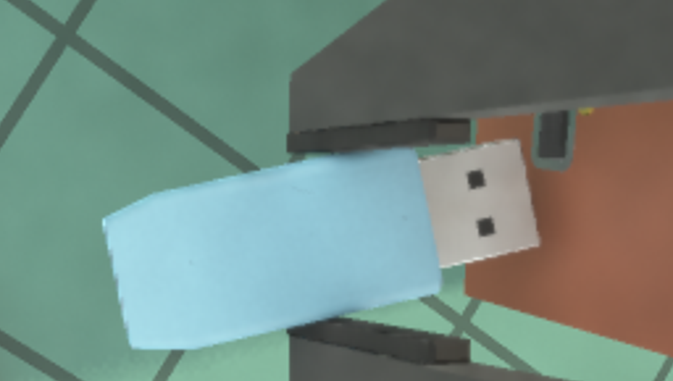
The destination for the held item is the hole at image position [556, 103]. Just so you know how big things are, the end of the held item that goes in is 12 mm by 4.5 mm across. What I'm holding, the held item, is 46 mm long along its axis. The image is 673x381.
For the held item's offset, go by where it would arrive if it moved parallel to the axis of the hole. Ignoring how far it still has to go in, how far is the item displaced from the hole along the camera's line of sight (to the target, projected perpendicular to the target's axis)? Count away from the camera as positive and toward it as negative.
+0.9 mm
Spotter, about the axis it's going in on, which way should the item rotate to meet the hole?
Clockwise
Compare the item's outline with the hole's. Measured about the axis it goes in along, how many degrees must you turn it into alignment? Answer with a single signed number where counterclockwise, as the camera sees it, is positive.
-6 degrees
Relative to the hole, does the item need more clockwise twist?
Yes.
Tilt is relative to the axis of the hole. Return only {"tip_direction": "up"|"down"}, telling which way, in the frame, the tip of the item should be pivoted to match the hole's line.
{"tip_direction": "down"}
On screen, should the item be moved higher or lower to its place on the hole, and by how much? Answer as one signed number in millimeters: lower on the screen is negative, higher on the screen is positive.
+9.8 mm
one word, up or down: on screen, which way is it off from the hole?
down
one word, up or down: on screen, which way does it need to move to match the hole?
up
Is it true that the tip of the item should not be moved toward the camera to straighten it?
Yes
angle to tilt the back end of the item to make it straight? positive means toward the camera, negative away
+17°
